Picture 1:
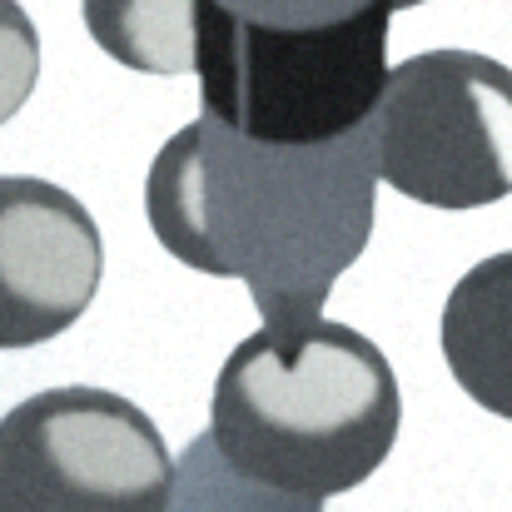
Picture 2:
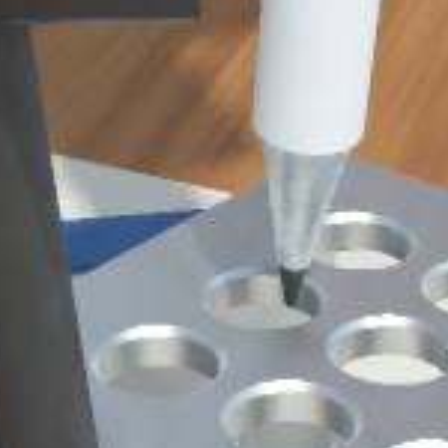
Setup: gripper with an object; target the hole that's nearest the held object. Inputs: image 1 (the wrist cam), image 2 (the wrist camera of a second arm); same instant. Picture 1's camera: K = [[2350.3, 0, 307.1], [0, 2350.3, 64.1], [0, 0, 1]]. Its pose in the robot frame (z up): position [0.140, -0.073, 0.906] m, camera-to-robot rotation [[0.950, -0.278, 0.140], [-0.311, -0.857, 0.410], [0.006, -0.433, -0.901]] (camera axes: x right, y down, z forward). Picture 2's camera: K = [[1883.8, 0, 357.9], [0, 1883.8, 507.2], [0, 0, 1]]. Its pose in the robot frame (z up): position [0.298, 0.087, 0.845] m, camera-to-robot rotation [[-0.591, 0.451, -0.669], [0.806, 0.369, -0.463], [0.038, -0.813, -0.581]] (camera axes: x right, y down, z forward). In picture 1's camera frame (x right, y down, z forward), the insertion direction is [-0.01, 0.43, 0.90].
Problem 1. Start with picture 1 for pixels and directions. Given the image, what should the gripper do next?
Tilt the object's top 7.4° nearer to the camera, pivoting on its leading end. Move the object 1 mm to the right and 3 mm nearer to the camera. Then guide it straight in.
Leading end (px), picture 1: (288, 364)
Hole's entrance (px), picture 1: (306, 405)
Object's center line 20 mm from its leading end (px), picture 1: (290, 229)
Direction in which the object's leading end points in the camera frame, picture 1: [-0.01, 0.55, 0.84]
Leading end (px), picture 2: (289, 303)
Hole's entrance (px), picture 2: (264, 296)
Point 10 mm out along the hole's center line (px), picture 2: (265, 213)
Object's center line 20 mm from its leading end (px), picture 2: (306, 142)
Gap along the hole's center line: 0 mm
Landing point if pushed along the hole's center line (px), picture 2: (289, 305)
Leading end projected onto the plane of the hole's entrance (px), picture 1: (288, 365)
